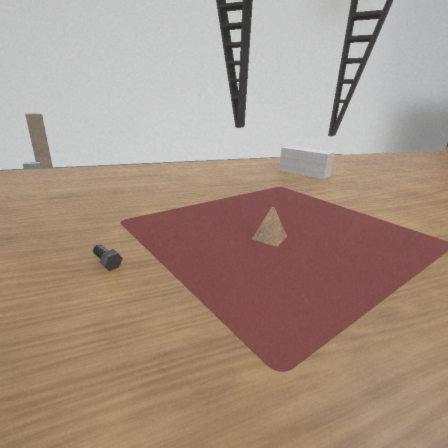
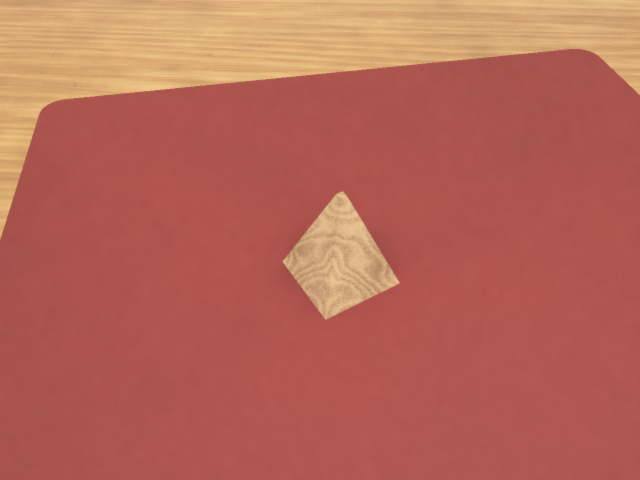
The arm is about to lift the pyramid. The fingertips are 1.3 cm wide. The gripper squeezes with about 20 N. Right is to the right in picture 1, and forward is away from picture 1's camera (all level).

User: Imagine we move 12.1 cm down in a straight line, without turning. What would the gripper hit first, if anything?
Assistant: The table
